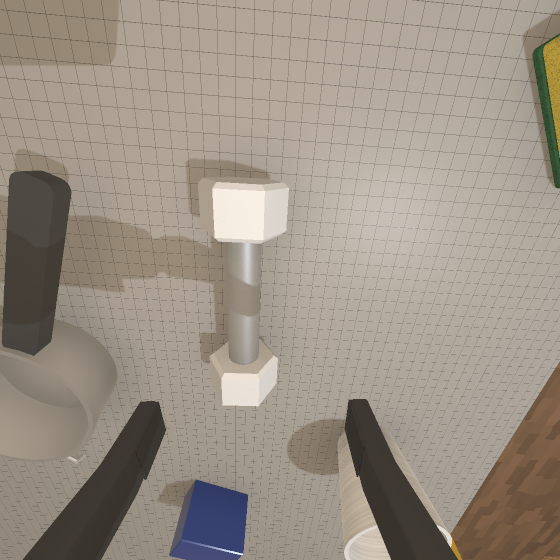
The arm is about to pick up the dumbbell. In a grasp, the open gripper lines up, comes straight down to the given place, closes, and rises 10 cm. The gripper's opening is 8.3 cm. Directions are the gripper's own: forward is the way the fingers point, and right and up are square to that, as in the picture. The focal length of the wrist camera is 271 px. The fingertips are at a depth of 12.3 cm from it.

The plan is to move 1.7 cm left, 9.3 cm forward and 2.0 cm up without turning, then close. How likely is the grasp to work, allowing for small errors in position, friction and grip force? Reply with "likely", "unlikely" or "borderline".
likely
